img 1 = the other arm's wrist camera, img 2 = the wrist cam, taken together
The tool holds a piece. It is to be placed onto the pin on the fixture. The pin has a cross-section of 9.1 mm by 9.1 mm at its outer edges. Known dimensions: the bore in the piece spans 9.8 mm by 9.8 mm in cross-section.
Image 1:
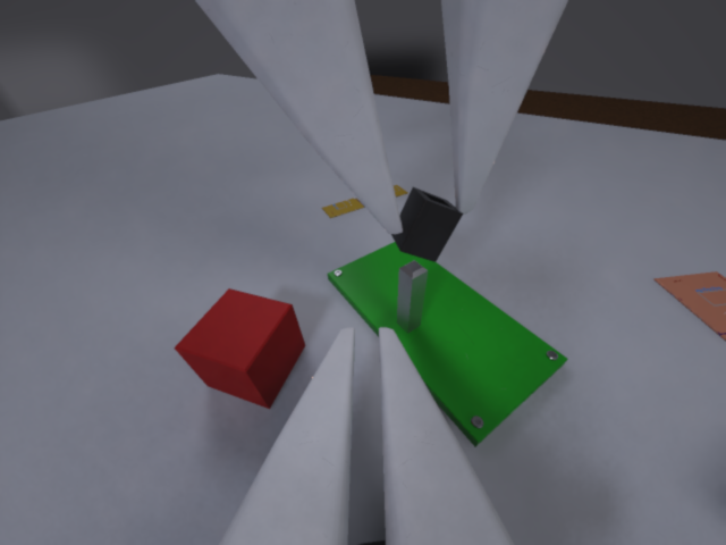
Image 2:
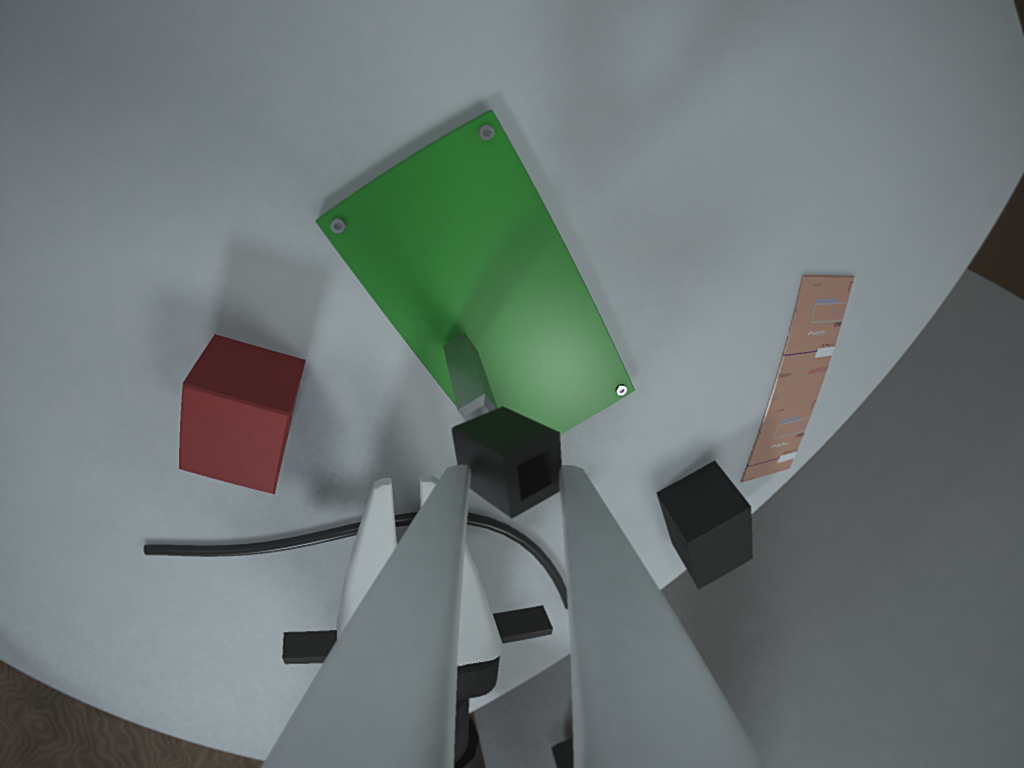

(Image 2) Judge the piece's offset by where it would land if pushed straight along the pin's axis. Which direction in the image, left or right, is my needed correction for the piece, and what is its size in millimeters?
Right, 2 mm
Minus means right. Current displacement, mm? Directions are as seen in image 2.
2 mm
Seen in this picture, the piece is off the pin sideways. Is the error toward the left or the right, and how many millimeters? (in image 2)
Toward the left, 2 mm
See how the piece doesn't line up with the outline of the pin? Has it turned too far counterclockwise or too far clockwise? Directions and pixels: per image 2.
clockwise
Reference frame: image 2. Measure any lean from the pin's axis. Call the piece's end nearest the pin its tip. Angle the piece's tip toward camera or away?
toward
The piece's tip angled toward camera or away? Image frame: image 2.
away
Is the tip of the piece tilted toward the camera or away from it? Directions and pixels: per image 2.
away
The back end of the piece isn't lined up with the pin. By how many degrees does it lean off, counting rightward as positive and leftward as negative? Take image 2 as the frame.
+27.4°
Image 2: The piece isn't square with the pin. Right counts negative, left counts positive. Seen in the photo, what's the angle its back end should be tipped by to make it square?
27.4°
